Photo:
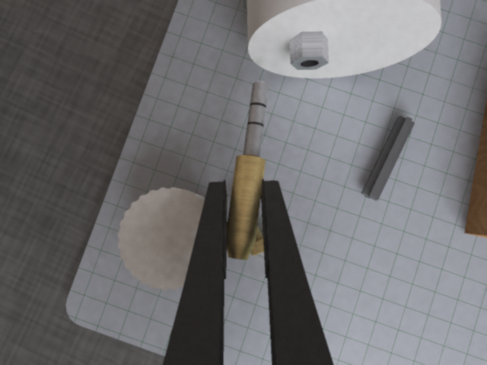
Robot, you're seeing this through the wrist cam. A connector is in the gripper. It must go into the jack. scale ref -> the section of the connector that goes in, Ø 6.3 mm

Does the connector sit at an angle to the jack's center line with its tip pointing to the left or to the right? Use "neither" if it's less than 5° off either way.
right
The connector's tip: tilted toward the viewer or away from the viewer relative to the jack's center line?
away
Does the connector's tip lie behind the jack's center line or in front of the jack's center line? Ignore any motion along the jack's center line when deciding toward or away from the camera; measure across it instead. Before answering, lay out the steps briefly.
Tip at (261, 82), jack at (309, 63)
Gap along the axis ≈ 4.3 mm
Pushed straight in, it lands at (260, 72)
Its miss has a component of 5.2 px away from the viewer
Scale that way ≈ 1.01 px/mm
Offset = 5.2 / 1.01 = 5.1 mm
Final answer: behind
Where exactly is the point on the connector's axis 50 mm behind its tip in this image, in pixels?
(243, 211)
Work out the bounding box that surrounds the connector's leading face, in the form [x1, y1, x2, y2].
[255, 80, 266, 85]
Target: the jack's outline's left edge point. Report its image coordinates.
(300, 64)
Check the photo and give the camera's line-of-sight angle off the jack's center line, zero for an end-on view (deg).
68°
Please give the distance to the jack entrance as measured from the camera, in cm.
14.3 cm
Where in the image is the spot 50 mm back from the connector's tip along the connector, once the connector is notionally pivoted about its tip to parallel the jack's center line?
(264, 212)
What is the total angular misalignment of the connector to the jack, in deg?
9°
